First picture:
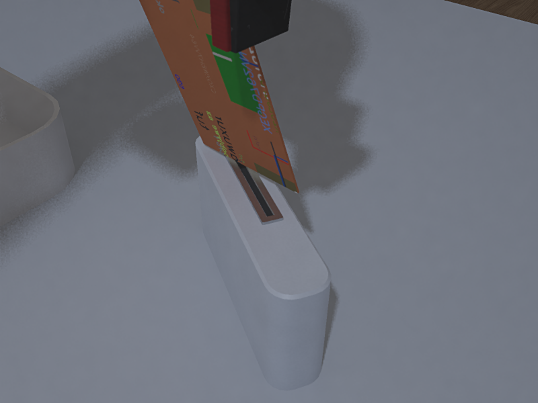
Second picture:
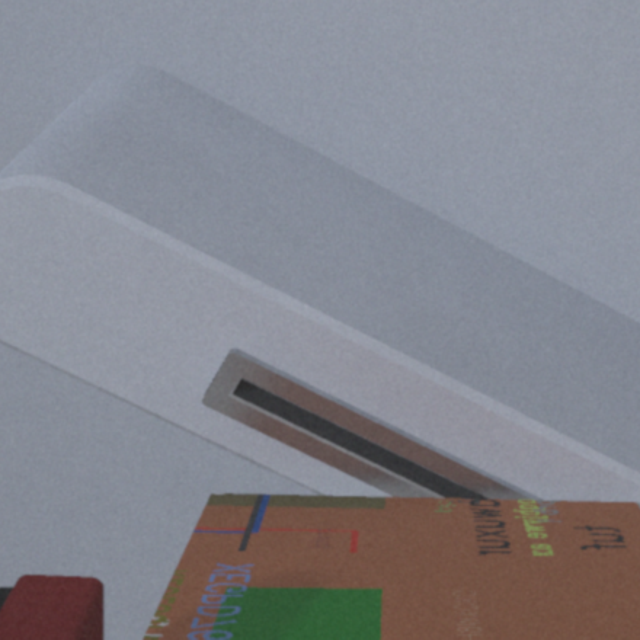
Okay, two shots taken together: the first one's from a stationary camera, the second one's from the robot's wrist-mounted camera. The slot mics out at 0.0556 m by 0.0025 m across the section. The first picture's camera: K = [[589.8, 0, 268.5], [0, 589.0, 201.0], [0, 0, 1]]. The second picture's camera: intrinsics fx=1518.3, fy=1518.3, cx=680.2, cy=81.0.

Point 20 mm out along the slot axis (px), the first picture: (245, 130)
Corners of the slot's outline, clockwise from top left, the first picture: (222, 136), (227, 135), (273, 214), (267, 216)
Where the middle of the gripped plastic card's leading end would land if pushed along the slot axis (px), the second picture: (430, 492)
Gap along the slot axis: 2.0 mm
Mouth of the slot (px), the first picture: (245, 172)
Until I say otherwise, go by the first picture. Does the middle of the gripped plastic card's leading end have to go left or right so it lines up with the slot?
Left
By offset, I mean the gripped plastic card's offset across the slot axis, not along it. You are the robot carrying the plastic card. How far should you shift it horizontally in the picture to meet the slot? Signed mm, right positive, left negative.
-1.1 mm
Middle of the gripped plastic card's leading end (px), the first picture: (248, 166)
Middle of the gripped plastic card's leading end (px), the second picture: (428, 500)
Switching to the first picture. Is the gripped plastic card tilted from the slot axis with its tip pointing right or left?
Right
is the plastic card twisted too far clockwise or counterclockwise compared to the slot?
counterclockwise
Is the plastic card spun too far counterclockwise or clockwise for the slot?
Counterclockwise
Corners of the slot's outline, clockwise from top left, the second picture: (240, 379), (619, 564), (610, 579), (231, 395)
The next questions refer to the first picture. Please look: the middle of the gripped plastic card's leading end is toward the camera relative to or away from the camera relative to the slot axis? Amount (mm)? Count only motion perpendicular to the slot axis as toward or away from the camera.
1.0 mm away
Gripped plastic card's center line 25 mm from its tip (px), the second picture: (433, 559)
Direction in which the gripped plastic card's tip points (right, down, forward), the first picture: [0.24, 0.64, 0.73]
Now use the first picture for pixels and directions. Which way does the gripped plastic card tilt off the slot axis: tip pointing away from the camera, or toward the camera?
Away
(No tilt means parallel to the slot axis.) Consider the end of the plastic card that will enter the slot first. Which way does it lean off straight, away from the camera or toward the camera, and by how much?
Away from the camera, 9°
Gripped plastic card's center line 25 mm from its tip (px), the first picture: (230, 120)
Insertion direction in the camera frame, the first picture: [-0.01, 0.77, 0.64]
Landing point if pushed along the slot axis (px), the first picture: (248, 170)
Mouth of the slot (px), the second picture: (431, 482)
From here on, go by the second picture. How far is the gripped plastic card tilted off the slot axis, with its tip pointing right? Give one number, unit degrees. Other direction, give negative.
-3
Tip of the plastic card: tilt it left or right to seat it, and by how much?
Right by 3°
